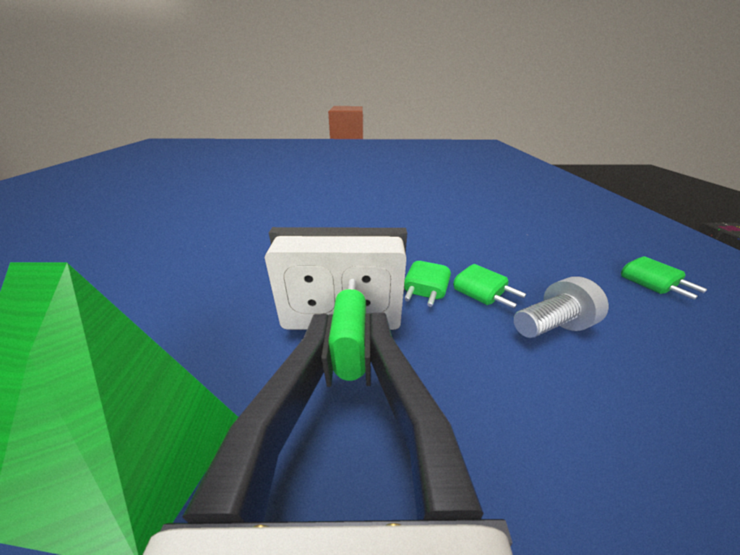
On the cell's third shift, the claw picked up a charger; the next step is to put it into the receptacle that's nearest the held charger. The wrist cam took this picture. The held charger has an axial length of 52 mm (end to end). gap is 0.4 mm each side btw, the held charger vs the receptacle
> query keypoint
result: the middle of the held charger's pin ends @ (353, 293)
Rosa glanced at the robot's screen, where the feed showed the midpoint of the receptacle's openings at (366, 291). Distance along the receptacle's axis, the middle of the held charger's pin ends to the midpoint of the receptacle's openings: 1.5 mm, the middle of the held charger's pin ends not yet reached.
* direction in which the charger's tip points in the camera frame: [0.01, -0.58, 0.82]
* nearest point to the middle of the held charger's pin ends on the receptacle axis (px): (366, 292)
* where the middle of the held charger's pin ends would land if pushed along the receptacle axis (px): (353, 291)

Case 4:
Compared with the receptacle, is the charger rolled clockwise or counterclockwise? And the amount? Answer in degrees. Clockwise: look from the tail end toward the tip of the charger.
counterclockwise, 2°

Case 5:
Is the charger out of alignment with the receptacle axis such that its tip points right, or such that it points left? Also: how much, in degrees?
right, 1°

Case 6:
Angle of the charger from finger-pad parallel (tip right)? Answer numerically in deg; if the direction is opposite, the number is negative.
1
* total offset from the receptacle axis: 8.0 mm
